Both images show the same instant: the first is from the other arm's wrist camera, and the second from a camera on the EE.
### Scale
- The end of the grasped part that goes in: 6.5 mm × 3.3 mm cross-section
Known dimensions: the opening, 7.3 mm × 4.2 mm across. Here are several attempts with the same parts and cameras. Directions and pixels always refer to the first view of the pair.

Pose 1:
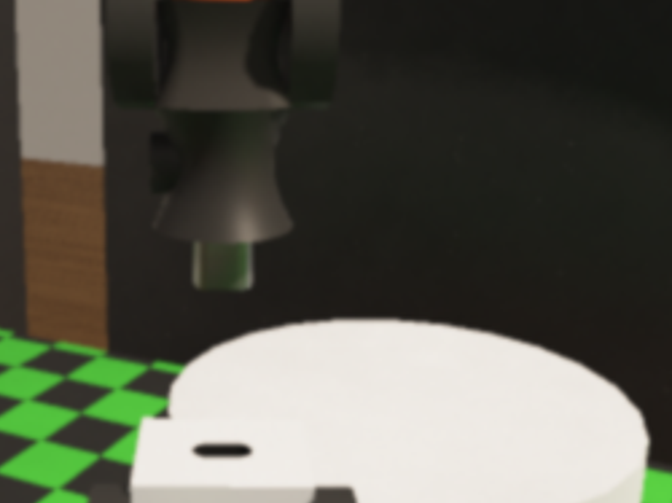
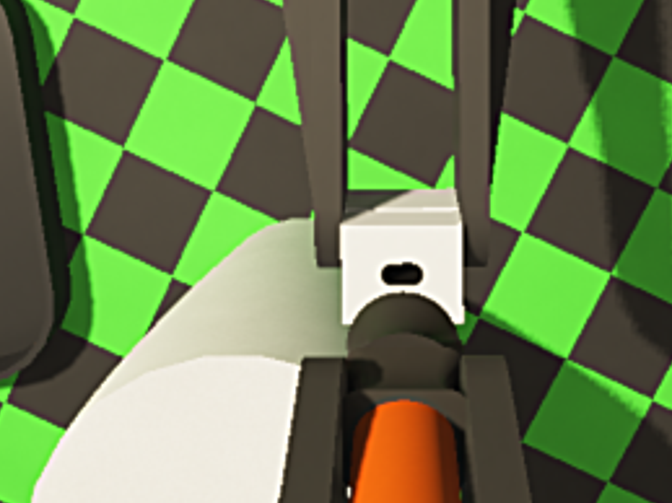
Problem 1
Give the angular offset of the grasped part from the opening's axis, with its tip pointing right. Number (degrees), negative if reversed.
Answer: 0

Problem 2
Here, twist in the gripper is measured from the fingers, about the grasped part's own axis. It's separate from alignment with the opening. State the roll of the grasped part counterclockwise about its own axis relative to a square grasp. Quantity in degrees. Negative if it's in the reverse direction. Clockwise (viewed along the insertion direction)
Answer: 0

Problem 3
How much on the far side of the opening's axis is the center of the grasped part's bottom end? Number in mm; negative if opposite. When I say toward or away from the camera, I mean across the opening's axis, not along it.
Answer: 0.0
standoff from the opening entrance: 20.3 mm

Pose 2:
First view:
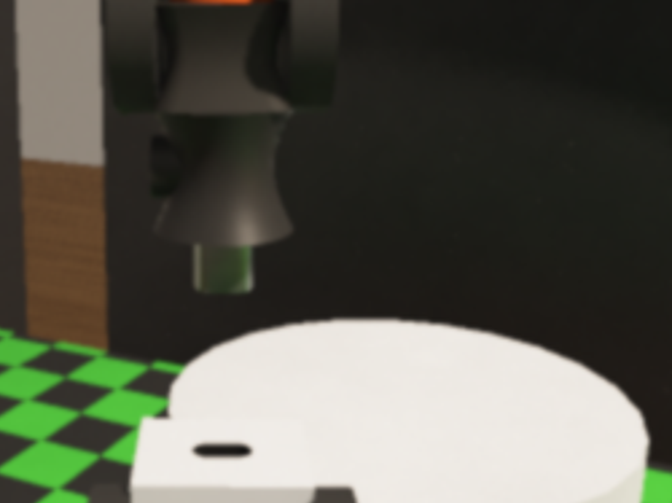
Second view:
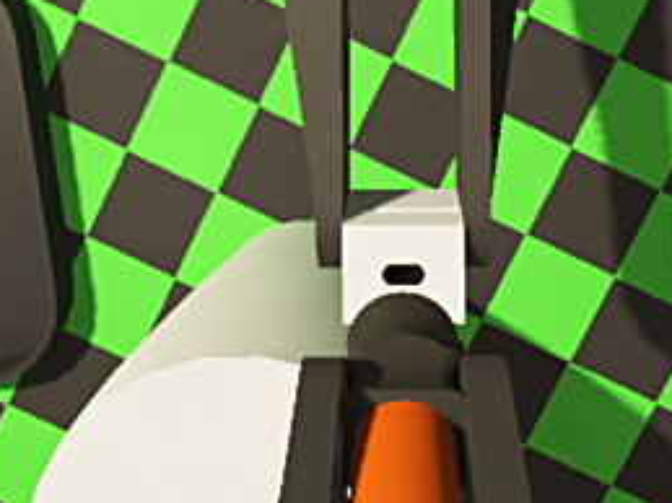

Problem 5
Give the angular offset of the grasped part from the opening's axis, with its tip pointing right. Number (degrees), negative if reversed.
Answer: 0

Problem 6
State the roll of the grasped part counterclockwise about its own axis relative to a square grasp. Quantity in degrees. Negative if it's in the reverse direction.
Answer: 0

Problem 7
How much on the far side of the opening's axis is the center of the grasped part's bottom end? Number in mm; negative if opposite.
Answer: 0.2
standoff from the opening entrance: 19.8 mm

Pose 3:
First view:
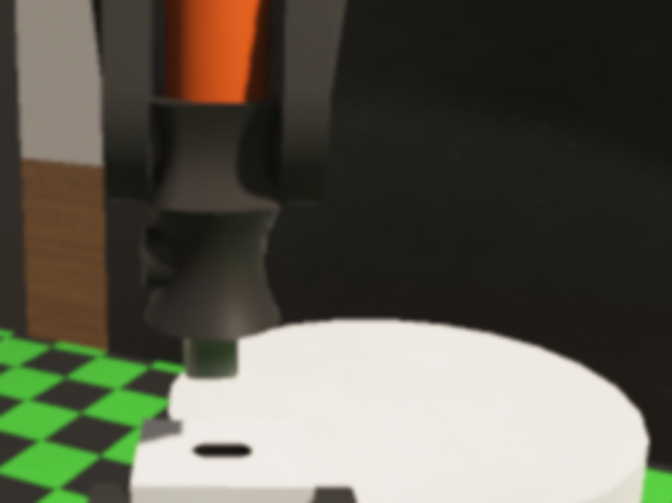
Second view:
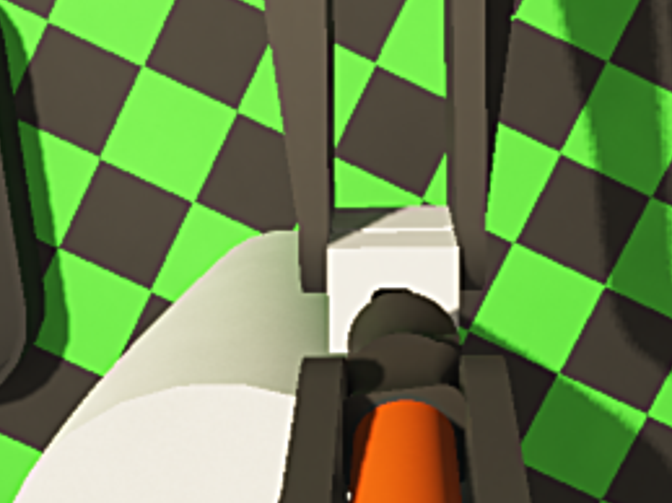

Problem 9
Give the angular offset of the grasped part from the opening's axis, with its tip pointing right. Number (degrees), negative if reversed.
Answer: -1

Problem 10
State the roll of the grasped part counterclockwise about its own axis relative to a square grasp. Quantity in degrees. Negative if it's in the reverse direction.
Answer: 7

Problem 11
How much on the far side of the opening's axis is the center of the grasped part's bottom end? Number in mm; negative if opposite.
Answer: -0.1
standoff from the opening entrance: 9.5 mm

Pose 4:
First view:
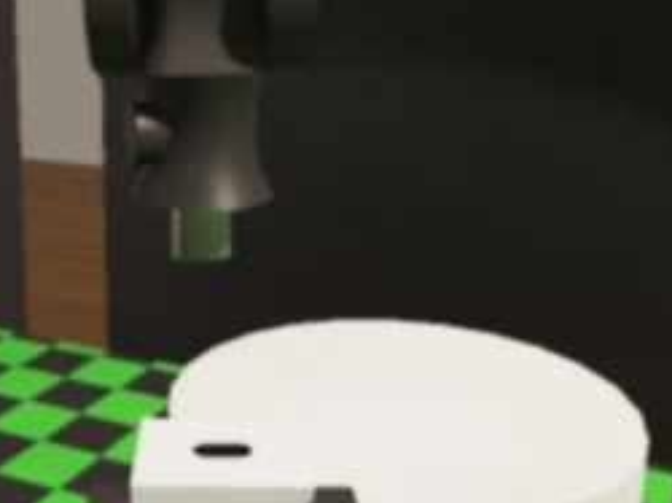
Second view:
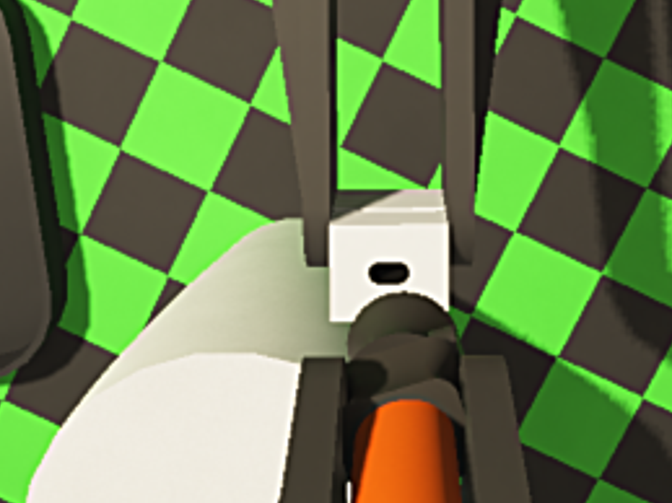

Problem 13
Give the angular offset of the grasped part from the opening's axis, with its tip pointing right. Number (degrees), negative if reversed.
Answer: 0

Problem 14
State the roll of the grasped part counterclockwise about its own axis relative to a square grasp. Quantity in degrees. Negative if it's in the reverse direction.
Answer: 17

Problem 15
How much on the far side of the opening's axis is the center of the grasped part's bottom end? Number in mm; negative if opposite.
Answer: -1.1
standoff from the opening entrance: 24.0 mm

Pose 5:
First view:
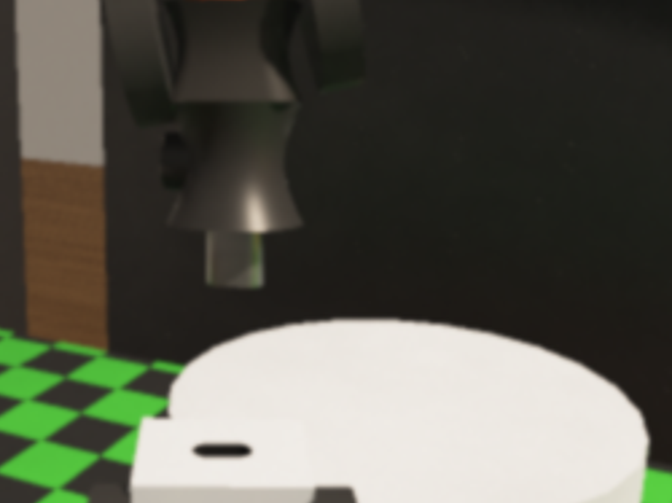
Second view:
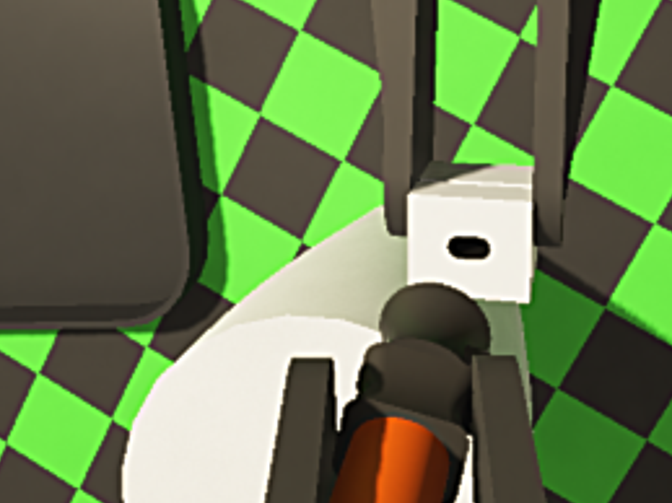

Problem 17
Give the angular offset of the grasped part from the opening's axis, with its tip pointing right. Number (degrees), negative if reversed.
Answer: 0

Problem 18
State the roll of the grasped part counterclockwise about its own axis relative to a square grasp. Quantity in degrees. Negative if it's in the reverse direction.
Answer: -11

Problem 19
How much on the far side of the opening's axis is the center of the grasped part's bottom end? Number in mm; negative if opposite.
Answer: 1.8
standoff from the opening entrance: 19.7 mm

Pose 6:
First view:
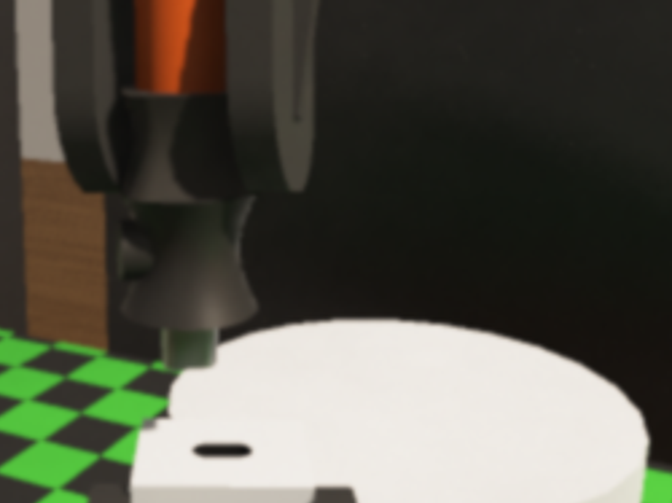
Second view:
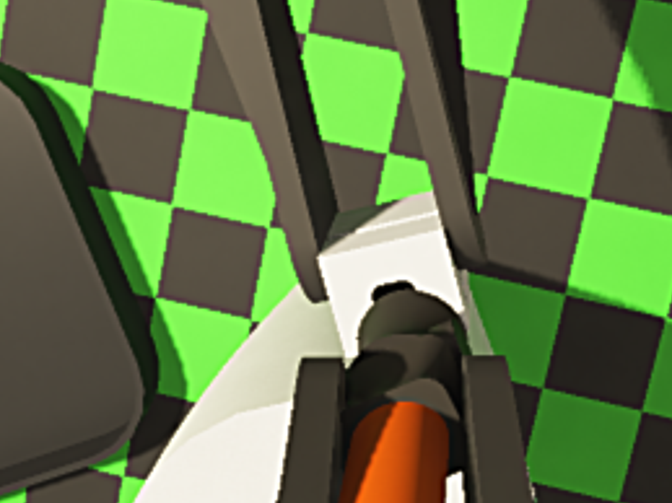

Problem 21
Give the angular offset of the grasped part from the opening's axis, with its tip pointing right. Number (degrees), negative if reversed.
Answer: 0

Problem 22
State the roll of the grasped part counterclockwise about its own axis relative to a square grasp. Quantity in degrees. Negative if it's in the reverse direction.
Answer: 25

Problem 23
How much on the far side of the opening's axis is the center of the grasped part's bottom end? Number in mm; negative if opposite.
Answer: 0.8
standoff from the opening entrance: 10.3 mm
